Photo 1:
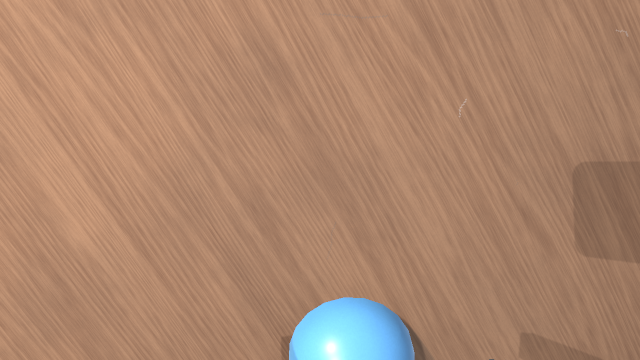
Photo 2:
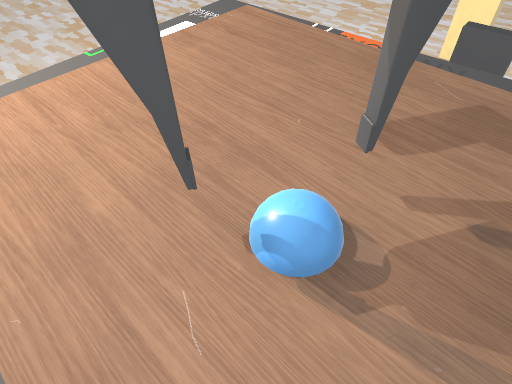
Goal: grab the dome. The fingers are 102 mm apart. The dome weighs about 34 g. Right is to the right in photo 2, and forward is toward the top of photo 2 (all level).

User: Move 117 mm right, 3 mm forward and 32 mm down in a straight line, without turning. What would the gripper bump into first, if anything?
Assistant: The dome
